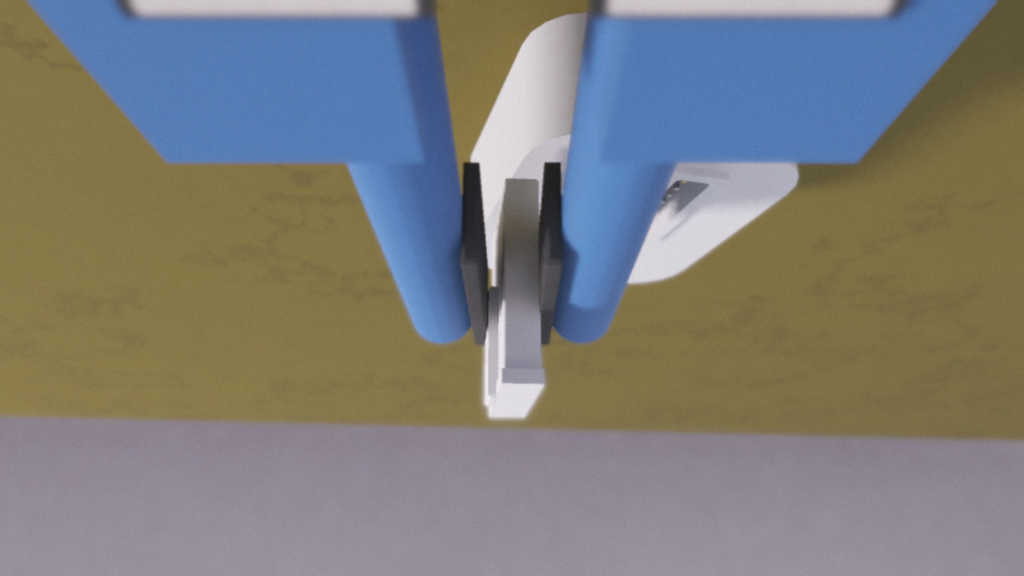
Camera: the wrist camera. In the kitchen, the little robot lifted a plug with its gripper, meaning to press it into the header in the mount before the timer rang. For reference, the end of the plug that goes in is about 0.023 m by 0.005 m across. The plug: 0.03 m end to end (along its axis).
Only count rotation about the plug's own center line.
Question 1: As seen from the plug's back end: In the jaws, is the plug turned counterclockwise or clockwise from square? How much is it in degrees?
Clockwise, 5 degrees

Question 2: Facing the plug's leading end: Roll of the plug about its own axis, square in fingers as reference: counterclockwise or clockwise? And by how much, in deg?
Counterclockwise, 5 degrees

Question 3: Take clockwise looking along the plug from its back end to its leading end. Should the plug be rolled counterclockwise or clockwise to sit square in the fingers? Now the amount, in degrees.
Counterclockwise, 5 degrees

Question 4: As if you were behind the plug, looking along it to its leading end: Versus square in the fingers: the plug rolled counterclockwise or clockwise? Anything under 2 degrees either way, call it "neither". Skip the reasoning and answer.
Clockwise
